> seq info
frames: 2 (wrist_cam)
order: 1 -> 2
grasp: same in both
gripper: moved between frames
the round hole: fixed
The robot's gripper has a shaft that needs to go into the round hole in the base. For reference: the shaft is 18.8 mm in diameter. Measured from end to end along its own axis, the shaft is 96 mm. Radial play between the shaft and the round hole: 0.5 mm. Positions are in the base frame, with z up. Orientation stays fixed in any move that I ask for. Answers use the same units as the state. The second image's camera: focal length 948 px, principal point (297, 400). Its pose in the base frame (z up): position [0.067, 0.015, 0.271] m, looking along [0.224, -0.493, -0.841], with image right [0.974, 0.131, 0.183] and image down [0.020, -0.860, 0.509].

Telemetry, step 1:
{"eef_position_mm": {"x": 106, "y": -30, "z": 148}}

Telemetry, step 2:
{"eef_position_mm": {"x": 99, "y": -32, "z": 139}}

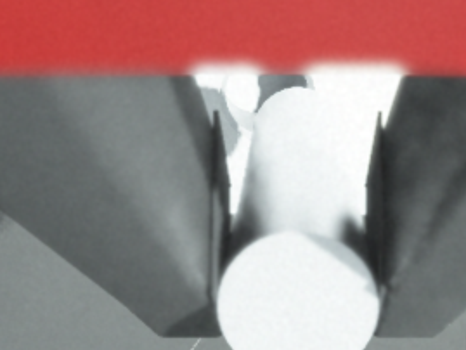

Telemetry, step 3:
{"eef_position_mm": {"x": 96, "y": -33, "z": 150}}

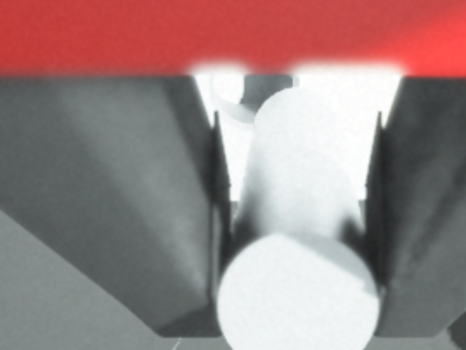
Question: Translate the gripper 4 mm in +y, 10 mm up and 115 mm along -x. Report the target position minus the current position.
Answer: {"x": -115, "y": 4, "z": 10}

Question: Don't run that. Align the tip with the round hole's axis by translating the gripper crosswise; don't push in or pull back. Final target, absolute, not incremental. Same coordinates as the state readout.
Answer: {"x": 94, "y": -34, "z": 150}

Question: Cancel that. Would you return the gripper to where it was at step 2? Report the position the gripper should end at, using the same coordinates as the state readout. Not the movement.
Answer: {"x": 99, "y": -32, "z": 139}
